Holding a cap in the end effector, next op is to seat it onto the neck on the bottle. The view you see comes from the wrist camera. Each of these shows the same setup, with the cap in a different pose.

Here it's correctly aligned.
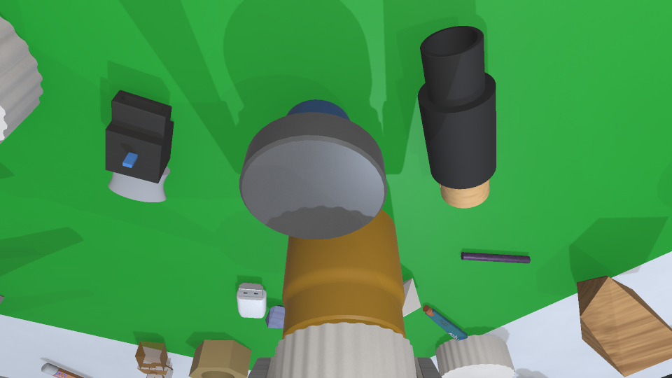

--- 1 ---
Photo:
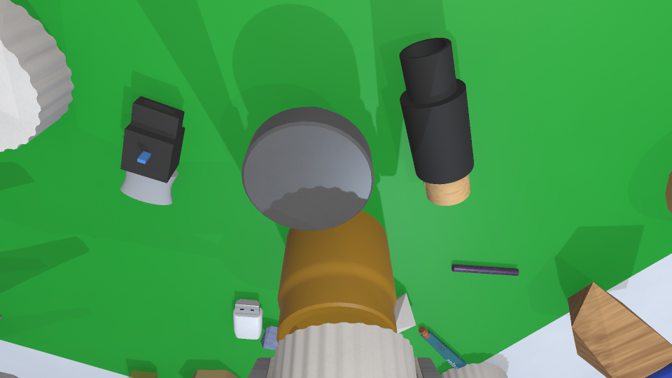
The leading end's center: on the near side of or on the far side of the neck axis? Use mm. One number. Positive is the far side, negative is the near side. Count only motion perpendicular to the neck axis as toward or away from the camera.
-1.4
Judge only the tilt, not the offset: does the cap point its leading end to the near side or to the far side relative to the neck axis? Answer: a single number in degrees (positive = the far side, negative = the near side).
-9.0
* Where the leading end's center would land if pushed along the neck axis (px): (343, 340)
